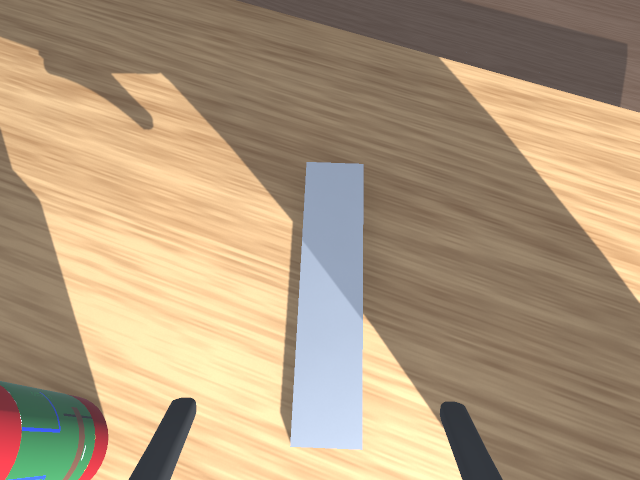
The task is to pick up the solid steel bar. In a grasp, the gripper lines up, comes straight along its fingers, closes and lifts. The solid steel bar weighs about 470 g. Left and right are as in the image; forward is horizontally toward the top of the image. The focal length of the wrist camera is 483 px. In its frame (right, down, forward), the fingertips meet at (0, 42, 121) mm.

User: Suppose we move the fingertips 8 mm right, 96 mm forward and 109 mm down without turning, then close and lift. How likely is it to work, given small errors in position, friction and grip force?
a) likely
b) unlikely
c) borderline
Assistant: c

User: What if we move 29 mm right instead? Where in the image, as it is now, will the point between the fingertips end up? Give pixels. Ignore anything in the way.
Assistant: (433, 408)

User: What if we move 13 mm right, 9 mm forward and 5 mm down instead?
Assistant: (366, 372)

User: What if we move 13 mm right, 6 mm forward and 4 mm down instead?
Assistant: (366, 386)

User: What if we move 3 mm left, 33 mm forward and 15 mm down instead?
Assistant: (308, 297)

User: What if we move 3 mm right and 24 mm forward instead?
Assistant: (330, 315)

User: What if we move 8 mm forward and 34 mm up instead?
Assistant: (318, 350)

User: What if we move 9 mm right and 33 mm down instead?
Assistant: (348, 415)
